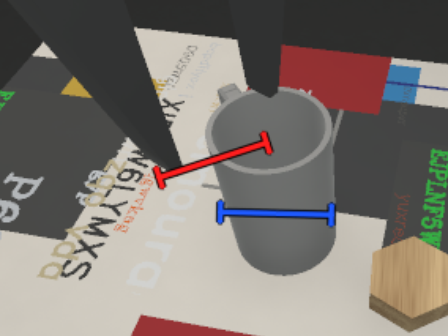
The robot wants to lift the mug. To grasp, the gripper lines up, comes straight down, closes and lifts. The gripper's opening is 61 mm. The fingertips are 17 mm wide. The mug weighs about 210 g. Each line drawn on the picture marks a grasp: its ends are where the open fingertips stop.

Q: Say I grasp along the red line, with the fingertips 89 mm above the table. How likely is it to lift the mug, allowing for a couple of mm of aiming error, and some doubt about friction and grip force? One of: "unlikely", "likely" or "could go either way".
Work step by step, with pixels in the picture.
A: Open fingertips: (159, 177) and (266, 142)
Way in: clear.
The fingers overlap it by 10 mm from their tips.
Width at the pads: 4 mm
Once gripped, the pads press on it head-on.
Weight: about 210 g
Center of mass: (275, 186), 32 mm horizontally from the middle of where it's gripped
The pads can hold that.
Answer: likely
